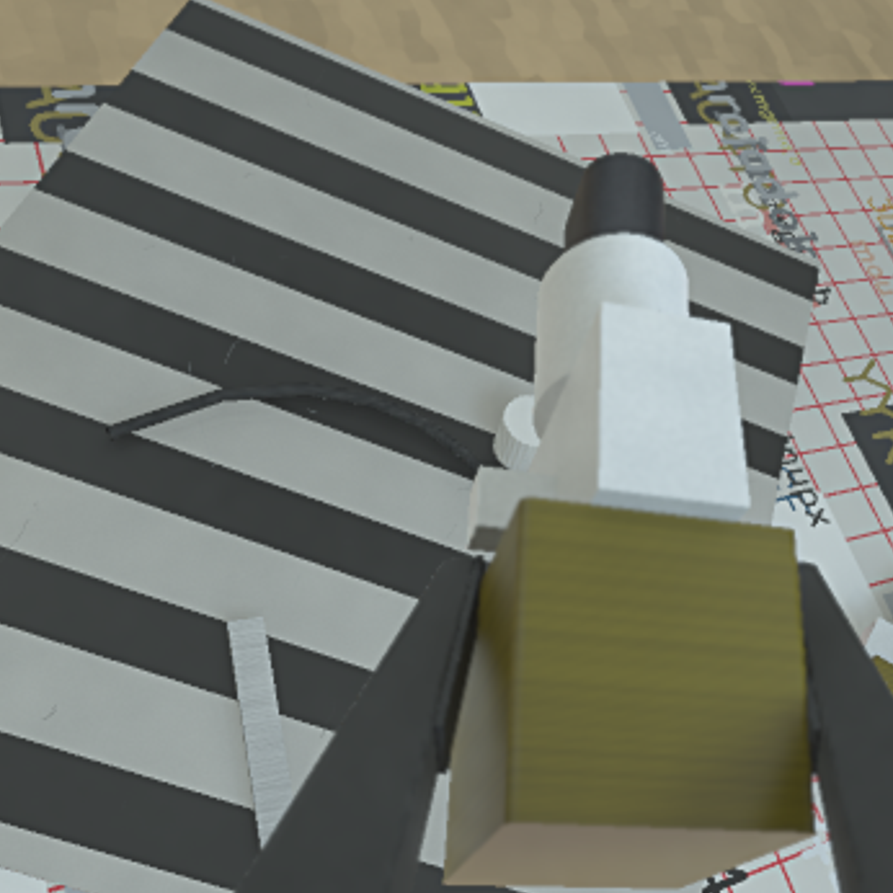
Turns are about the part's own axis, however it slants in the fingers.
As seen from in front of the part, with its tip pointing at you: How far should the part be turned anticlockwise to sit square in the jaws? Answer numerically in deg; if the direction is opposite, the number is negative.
-16
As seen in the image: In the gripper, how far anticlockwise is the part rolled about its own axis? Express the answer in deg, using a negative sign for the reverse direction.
-16
